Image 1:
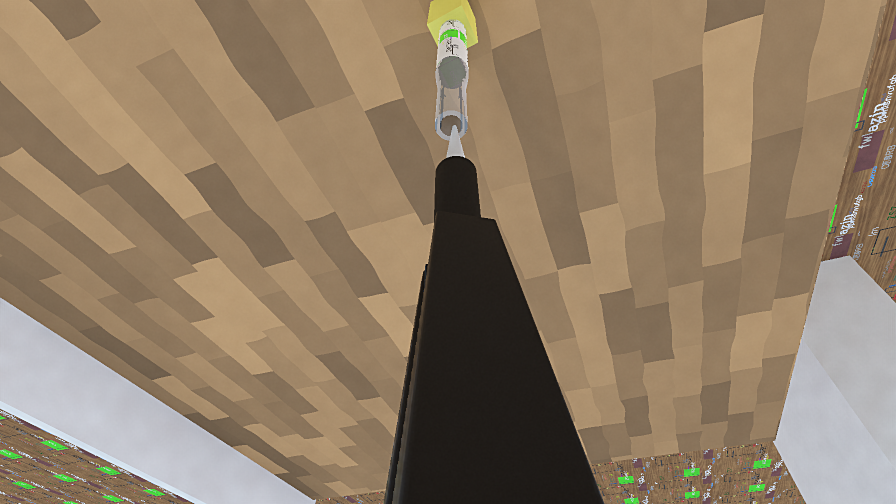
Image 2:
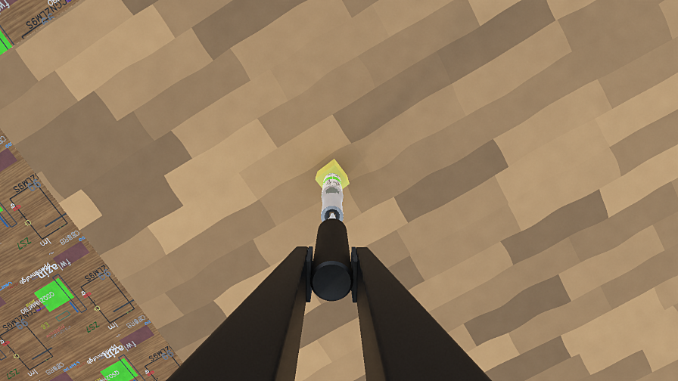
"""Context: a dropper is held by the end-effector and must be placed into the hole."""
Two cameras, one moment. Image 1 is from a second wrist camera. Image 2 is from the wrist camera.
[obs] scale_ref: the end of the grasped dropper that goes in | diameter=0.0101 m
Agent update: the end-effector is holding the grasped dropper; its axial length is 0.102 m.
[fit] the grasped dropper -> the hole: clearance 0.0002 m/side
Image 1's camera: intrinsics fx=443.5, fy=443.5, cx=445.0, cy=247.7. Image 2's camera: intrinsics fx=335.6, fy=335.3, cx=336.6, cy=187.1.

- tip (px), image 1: (454, 127)
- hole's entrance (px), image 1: (451, 125)
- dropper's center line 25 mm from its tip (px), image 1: (455, 154)
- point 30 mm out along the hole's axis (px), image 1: (450, 159)
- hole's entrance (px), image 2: (332, 216)
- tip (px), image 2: (332, 214)
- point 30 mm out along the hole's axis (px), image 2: (332, 230)
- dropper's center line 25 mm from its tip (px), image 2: (332, 224)
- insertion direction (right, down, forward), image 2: [-0.01, -0.19, 0.98]
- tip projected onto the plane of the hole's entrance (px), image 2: (332, 214)
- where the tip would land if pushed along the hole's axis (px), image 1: (454, 126)
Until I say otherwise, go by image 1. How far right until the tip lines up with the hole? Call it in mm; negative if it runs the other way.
-2
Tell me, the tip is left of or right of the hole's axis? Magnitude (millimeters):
2 mm right
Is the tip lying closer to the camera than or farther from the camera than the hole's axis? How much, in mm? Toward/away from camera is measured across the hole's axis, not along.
1 mm farther
